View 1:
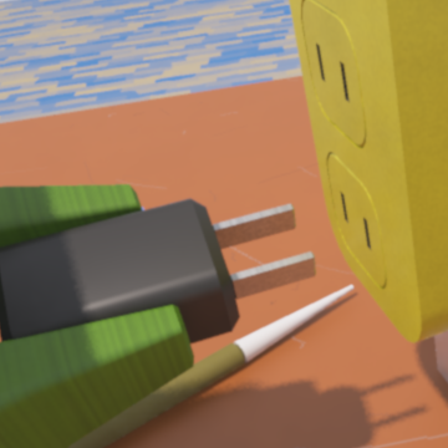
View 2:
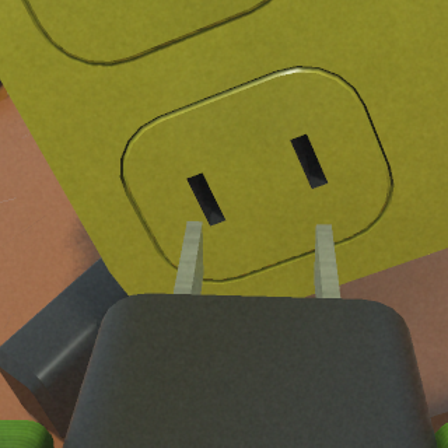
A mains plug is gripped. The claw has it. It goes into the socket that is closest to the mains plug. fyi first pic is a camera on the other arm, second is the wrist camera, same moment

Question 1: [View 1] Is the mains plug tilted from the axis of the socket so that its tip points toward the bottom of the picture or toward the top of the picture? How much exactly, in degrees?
1.3 deg down
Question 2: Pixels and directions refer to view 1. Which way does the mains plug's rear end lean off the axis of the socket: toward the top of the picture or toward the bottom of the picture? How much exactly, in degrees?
1.3 deg up
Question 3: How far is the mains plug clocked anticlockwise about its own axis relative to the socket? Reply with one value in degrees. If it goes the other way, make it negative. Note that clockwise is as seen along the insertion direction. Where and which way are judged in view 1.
-22.8
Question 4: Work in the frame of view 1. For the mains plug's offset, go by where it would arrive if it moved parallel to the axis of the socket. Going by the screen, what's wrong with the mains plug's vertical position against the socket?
It's low
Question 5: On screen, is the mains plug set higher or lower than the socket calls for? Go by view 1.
lower
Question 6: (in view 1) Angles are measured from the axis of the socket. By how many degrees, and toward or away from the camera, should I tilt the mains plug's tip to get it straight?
2.2 degrees, away from the camera.
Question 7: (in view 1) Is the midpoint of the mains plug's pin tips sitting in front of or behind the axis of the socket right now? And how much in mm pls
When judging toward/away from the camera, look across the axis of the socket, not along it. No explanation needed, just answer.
1.0 mm behind
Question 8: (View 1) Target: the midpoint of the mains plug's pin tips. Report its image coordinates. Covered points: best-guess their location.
(304, 239)
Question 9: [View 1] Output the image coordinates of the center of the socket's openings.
(355, 220)
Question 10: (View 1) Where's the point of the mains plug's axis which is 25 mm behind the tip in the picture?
(179, 274)
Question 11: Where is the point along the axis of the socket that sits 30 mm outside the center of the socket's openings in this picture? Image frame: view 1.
(209, 264)
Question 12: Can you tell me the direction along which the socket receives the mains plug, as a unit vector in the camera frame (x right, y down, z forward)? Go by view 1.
[0.91, -0.32, 0.28]
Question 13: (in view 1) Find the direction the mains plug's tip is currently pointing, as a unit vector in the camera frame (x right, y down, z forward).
[0.92, -0.29, 0.25]
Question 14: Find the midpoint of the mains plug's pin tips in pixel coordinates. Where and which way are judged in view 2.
(258, 247)
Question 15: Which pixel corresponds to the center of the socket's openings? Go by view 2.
(257, 181)
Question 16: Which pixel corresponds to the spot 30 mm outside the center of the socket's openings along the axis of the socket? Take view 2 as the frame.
(264, 387)
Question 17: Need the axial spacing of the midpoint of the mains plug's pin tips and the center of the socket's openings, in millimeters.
10.9
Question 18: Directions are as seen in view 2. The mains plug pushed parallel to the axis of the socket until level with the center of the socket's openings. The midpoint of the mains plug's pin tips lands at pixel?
(256, 190)
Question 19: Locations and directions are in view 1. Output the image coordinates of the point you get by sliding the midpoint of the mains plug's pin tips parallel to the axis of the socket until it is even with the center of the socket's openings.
(355, 223)
